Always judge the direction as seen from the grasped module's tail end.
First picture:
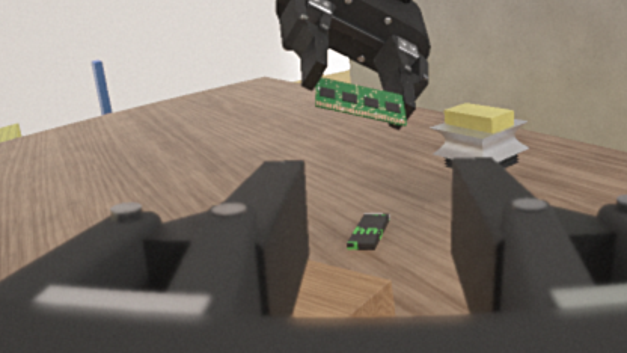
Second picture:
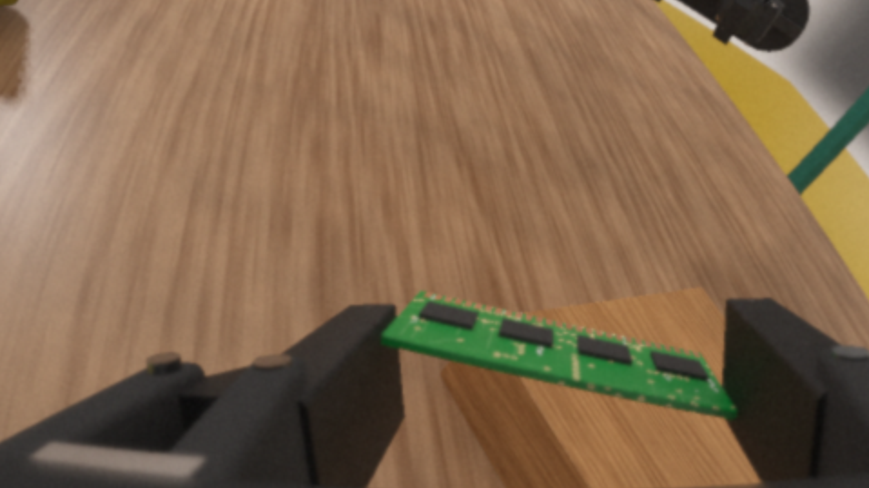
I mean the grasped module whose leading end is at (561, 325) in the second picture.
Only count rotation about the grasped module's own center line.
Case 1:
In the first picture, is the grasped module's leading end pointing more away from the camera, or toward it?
Toward
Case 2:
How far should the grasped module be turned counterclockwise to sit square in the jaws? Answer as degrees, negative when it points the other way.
+13.9
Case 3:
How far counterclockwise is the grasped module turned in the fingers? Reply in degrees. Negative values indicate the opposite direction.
-13.9
